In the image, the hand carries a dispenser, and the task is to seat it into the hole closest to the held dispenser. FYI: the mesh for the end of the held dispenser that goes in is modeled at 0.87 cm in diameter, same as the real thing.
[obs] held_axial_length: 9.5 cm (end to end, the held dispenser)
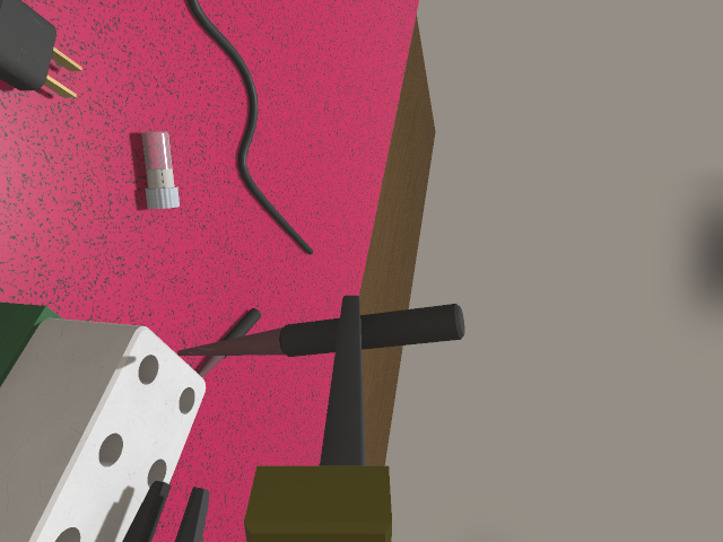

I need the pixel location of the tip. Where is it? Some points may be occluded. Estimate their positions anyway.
(178, 353)
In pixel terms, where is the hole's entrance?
(148, 369)
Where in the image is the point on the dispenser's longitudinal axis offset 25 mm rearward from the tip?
(243, 345)
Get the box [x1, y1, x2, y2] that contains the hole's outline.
[138, 354, 158, 384]
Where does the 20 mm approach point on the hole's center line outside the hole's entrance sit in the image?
(198, 375)
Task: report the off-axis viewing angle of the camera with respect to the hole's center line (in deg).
52 degrees
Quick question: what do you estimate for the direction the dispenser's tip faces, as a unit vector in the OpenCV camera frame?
[-0.94, 0.14, 0.31]
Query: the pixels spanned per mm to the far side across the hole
1.9
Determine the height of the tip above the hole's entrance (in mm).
13.3 mm
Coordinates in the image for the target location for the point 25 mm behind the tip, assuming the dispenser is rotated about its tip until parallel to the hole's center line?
(245, 359)
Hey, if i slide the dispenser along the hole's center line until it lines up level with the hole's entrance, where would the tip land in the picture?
(145, 349)
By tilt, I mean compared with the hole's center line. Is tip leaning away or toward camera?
away
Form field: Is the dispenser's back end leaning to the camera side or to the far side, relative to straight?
The back end leans 4° to the camera side.
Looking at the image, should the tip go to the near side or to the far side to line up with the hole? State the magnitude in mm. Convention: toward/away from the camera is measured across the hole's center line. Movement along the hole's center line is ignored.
far side, 3.4 mm
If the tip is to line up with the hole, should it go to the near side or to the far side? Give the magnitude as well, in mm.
far side, 3.4 mm
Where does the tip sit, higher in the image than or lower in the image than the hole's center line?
higher
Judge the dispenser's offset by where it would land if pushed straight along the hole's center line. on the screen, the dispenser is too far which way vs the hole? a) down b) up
b
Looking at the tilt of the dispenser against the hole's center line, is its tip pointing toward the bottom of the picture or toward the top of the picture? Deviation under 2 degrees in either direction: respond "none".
down
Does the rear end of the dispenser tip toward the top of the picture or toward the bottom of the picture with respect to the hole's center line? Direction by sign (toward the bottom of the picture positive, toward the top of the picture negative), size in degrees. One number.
-10
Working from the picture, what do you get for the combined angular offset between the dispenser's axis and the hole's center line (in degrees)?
11 degrees
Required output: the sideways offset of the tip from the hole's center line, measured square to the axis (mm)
7.4 mm
